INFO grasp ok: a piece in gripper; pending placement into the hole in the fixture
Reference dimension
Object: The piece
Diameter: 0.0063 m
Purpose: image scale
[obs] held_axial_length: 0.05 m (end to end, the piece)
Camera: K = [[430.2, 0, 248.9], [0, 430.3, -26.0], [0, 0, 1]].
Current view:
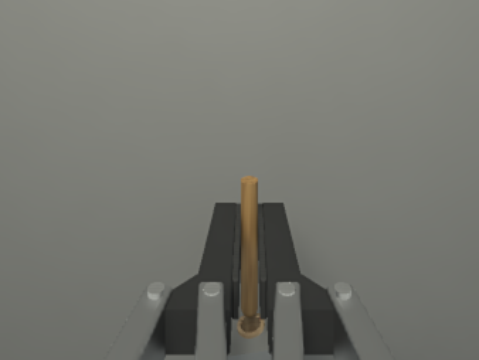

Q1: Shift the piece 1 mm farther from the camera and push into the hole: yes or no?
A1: No. That move goes the wrong way. Swing the piece's rear end 9° left, pivoting on its tip. Shift the piece 1 mm closer to the camera. Then slide it straight in.
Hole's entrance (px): (250, 323)
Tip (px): (249, 314)
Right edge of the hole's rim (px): (260, 320)
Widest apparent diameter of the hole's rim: 20 px
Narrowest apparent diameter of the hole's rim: 16 px
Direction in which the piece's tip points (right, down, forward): [0.00, 1.00, 0.00]
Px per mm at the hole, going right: 2.8
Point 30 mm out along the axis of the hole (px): (237, 243)
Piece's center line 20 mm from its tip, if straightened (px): (240, 262)
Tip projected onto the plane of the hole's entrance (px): (250, 321)
